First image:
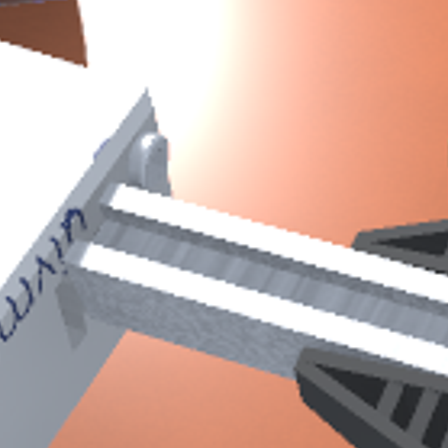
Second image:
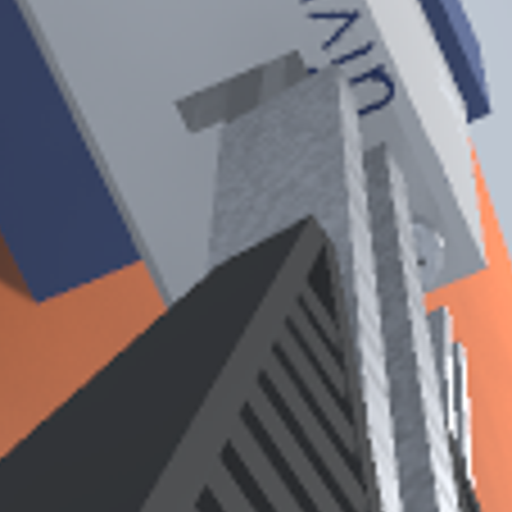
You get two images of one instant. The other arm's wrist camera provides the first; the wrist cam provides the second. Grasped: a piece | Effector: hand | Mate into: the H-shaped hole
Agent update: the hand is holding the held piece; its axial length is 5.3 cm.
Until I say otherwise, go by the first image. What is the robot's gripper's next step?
Swing the piece's rear end 3° away from the camera, pivoting on its tip. Roll it 6° clockwise, as seen from its rear end. Shift the piece 0.40 cm down in the image and 0.14 cm away from the camera. Then push it straight in.
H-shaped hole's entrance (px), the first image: [90, 285]
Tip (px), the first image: [100, 250]
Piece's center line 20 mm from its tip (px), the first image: [261, 297]
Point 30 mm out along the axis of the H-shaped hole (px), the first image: [334, 367]
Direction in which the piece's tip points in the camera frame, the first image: [-0.92, -0.27, 0.29]
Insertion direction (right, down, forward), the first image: [-0.92, -0.30, 0.23]
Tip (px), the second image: [312, 149]
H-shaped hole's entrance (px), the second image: [263, 134]
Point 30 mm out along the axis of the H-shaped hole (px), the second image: [226, 376]
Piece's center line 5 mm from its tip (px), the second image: [313, 179]
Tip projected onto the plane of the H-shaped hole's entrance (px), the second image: [312, 146]
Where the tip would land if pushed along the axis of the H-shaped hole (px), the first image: [96, 249]
